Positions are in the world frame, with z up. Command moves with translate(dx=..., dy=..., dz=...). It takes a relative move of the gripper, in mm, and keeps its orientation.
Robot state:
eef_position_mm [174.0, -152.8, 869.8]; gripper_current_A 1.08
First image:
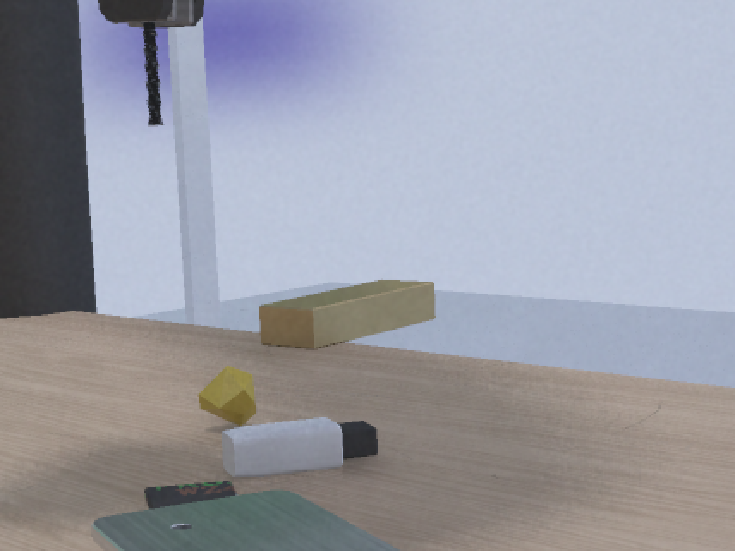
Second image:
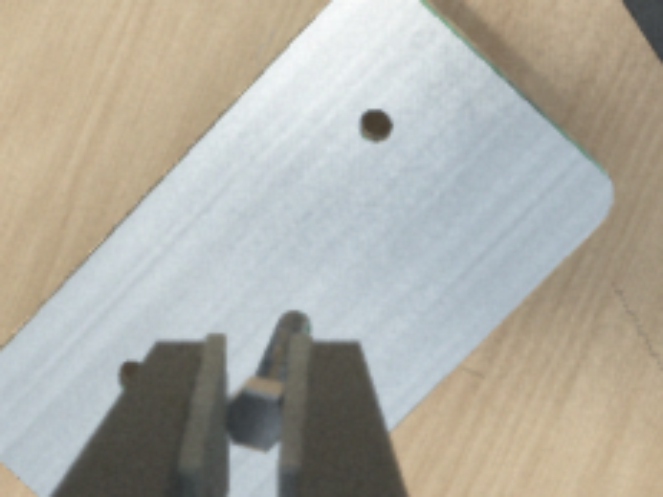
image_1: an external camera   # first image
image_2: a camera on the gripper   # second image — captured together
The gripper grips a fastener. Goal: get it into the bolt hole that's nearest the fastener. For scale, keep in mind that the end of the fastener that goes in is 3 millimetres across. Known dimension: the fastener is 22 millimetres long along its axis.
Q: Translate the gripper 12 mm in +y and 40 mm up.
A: translate(dx=0.0, dy=12.0, dz=40.0)
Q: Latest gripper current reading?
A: 1.08 A
